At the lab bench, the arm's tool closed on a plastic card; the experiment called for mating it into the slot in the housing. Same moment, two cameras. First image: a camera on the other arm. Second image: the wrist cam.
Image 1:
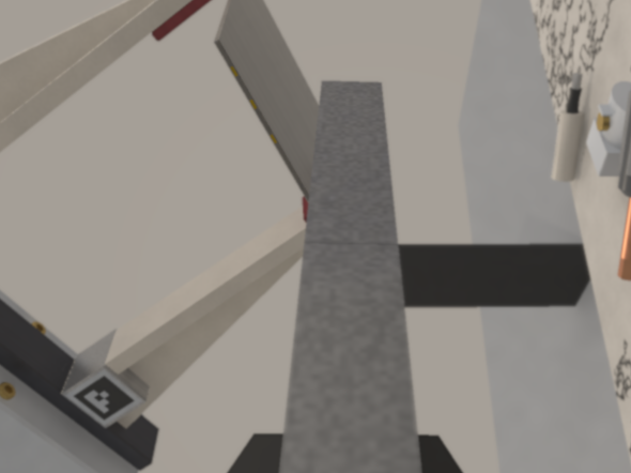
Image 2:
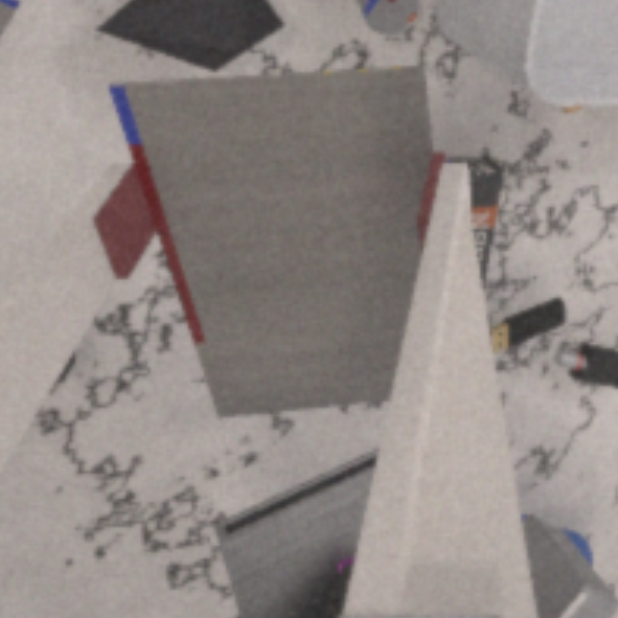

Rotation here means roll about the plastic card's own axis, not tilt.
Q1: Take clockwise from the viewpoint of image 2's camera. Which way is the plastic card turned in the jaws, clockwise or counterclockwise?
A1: counterclockwise
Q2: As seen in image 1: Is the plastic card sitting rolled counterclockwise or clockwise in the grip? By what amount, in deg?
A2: 8 degrees clockwise
